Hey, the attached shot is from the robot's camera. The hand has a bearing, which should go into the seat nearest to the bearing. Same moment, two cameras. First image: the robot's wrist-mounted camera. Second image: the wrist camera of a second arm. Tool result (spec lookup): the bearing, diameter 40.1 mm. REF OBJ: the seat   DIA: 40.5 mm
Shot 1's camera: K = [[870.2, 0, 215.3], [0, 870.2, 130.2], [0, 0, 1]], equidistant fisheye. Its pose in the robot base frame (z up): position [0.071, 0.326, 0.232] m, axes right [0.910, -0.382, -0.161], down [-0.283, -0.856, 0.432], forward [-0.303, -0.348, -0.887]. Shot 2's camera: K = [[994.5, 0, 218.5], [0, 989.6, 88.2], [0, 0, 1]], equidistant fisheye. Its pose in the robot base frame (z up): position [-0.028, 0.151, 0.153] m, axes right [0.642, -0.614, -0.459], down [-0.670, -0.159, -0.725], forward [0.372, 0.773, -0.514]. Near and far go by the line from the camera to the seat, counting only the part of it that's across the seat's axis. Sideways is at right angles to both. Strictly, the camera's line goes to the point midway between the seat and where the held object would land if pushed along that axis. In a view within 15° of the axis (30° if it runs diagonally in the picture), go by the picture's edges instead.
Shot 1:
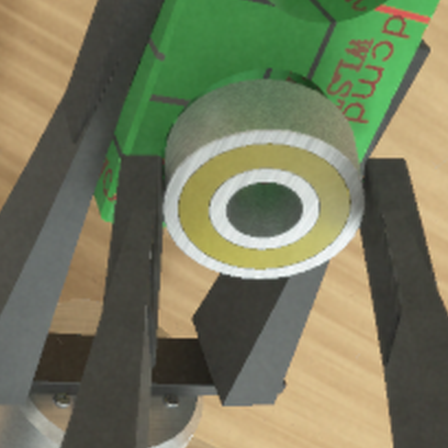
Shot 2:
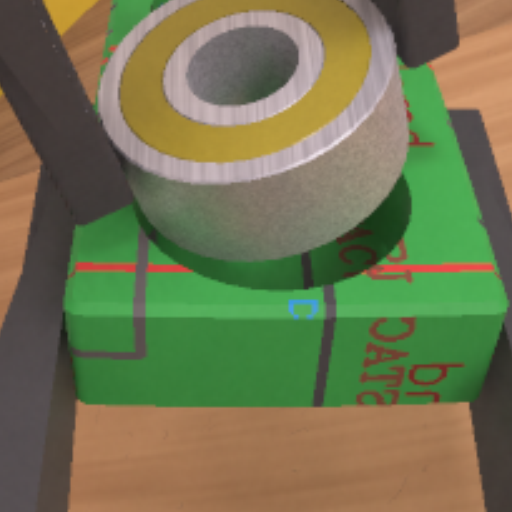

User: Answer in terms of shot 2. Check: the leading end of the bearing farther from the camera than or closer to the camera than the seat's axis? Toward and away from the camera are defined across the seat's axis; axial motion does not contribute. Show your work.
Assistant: Shot 2: leading end at (268, 146), seat at (272, 190)
Shot 1: leading end at (261, 157), seat at (250, 149)
Let g be the gap along the axis, d the offset away from shot 2's camera, and s the offset to the right in shot 2
s ≈ -1.0 mm
In shot 2 it looks 6.3 mm out along the axis: 0.77 g + 0.64 d = 6.3
In shot 1 it looks 2.5 mm out along the axis: 0.66 g - 0.47 d + 0.59 s = 2.5
Solving: g = 6.3 mm, d = 2.3 mm
So: Farther
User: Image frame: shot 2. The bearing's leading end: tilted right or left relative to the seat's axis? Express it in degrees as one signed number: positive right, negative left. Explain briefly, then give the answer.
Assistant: Leading end at (268, 146)
10 mm back along its center line: (252, 97)
If it were straight, that would be at (271, 88)
The difference has a component of 18.4 px left
At about 7.38 px/mm, that's 18.4 / 7.38 = 2.5 mm
Its rear end leans asin(2.5 / 10) = 14° that way, so its leading end points right
So: +14
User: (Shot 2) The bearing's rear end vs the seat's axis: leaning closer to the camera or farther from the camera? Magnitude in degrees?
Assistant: Closer, 11°
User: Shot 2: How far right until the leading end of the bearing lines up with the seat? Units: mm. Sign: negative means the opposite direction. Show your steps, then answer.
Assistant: Leading end at (268, 146), seat at (272, 190)
Gap along the axis ≈ 6.3 mm
Pushed straight in, it lands at (266, 180)
Its miss has a component of 7.1 px left
Scale that way ≈ 6.9 px/mm
Offset = 7.1 / 6.9 = 1.0 mm
So: +1.0
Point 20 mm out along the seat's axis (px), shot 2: (280, 75)
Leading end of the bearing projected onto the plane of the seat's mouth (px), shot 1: (250, 140)
